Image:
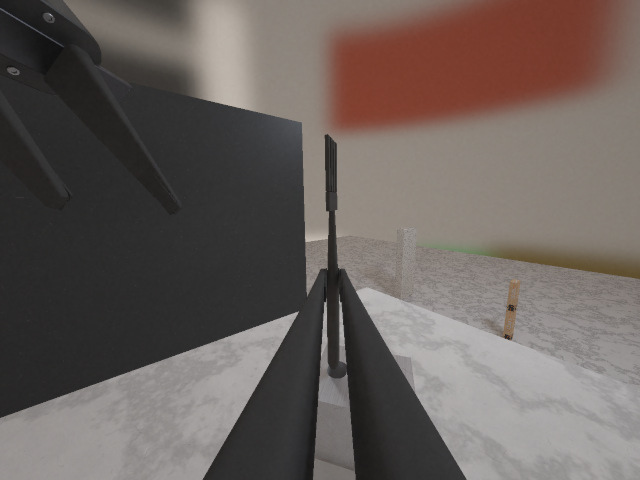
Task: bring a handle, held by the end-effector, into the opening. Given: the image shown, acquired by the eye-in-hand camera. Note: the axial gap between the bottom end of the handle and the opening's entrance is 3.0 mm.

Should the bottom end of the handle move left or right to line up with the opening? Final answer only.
Right
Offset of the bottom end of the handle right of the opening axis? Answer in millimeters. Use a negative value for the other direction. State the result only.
-2.3
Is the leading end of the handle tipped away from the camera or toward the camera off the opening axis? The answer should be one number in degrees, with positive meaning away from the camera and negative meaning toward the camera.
0
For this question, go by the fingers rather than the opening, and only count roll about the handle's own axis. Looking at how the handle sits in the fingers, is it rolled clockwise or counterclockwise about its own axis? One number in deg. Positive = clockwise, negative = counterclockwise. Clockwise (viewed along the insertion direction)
14
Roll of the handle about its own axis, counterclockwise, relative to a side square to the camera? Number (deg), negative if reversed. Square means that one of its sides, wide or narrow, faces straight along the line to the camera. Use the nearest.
-14
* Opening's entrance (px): (337, 369)
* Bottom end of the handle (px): (333, 366)
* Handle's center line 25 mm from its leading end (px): (333, 330)
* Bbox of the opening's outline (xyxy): [326, 360, 347, 378]
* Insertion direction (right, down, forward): [0.02, 0.99, 0.17]
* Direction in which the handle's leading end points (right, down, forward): [0.02, 0.99, 0.17]
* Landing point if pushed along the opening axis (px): (333, 370)
